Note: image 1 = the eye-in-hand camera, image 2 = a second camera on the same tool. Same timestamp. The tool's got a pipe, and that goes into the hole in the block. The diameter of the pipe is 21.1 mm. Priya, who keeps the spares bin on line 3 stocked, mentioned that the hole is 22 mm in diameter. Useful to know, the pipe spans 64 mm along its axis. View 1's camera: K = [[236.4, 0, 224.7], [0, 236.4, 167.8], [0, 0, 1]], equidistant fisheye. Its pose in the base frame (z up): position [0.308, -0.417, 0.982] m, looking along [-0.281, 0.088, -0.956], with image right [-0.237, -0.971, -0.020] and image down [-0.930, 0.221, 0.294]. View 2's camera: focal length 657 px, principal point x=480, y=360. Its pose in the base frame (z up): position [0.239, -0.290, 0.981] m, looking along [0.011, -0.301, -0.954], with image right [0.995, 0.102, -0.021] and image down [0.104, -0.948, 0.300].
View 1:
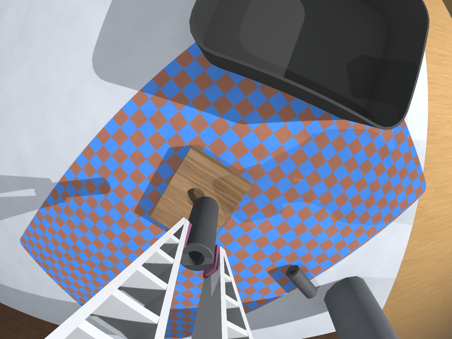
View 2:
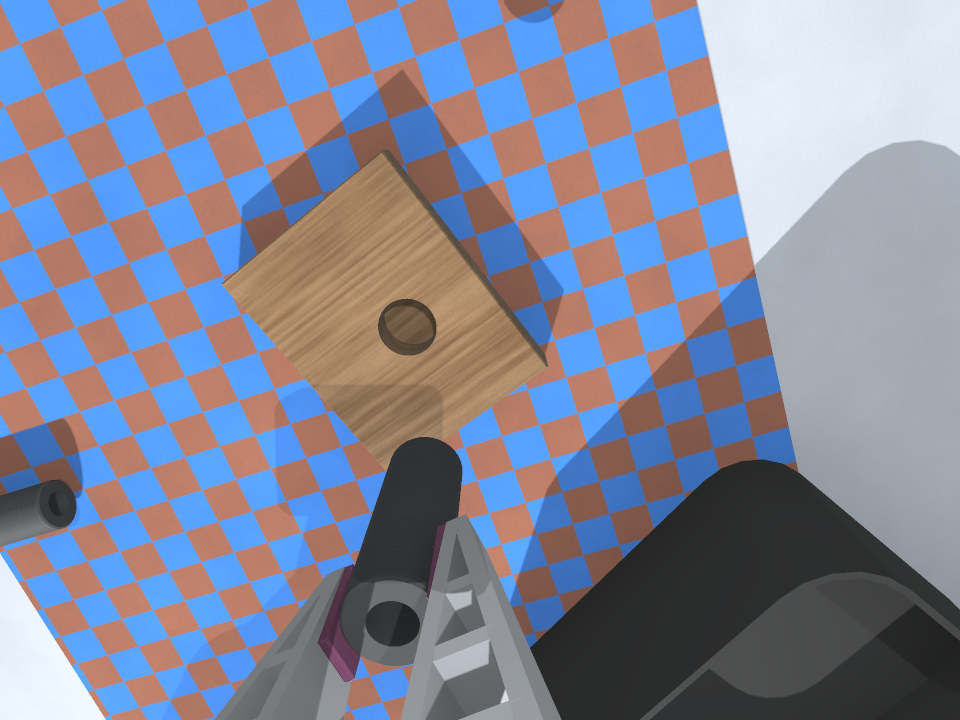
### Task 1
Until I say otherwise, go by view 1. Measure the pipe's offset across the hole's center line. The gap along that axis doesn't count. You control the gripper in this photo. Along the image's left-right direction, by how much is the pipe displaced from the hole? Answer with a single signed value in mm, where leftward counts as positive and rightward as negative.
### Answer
-12 mm
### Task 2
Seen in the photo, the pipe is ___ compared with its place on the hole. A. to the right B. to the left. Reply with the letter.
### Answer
A
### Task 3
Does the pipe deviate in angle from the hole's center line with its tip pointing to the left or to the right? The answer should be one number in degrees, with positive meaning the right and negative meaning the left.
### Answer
0
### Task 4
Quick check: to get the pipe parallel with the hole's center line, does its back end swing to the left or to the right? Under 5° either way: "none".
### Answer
none
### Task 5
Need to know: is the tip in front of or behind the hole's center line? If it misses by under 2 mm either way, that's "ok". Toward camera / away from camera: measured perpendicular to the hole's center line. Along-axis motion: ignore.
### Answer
In front
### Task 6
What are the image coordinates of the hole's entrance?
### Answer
x=195, y=197
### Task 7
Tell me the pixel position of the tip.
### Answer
x=205, y=208
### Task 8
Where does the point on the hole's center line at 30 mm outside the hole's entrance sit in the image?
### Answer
x=191, y=209
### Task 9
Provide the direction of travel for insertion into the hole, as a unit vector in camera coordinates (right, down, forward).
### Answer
[0.02, -0.29, 0.96]
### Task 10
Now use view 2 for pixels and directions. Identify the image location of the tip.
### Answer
x=425, y=470
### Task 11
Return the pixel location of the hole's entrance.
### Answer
x=407, y=327
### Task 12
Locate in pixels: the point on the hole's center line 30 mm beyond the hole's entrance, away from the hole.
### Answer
x=395, y=350
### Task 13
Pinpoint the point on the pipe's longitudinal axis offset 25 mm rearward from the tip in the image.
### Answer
x=415, y=516
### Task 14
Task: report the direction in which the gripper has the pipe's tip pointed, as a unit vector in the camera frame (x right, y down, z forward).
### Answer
[0.02, -0.30, 0.95]
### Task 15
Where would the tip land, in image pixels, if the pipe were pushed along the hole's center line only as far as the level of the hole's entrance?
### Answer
x=443, y=389
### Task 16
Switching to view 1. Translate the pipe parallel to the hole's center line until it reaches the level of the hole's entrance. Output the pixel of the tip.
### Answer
x=211, y=179
